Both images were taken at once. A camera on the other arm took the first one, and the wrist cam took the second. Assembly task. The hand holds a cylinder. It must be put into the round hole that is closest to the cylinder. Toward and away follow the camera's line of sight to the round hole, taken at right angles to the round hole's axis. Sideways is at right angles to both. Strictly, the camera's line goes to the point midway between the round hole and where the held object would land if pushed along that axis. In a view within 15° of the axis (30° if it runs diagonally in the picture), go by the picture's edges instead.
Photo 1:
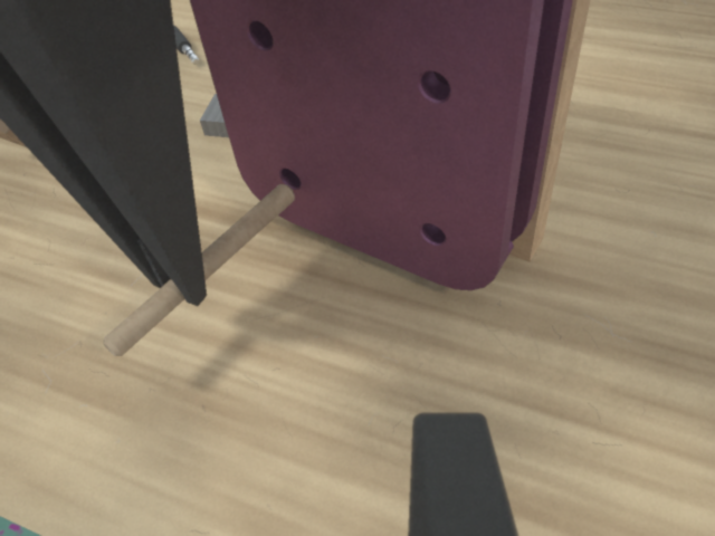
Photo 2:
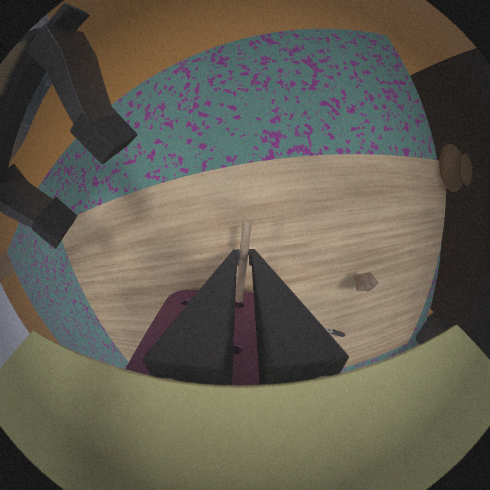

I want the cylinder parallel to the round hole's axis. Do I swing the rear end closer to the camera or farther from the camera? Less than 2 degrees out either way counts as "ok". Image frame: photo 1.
closer

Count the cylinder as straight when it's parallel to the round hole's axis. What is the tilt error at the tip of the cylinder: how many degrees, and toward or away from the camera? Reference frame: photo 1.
3.8° toward the camera

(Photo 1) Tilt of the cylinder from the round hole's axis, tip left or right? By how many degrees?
right, 5.0 degrees

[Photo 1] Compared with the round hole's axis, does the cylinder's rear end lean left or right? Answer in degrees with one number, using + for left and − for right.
5.0

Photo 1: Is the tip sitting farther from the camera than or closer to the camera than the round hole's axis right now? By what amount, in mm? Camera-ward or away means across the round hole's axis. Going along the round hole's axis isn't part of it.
farther, 1 mm
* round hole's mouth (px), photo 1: (290, 179)
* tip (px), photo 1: (288, 190)
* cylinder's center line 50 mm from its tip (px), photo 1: (173, 293)
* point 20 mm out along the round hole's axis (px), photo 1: (252, 219)
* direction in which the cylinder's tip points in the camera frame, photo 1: [0.61, -0.64, 0.46]
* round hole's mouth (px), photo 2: (239, 305)
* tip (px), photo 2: (238, 301)
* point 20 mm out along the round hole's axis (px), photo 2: (239, 286)
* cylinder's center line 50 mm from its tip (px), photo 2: (244, 249)
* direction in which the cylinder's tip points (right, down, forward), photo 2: [-0.10, 0.93, 0.34]
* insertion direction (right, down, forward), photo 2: [0.01, 0.94, 0.34]
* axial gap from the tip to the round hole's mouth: 3 mm
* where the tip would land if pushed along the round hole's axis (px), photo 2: (239, 303)
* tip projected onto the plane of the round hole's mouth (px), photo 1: (293, 185)
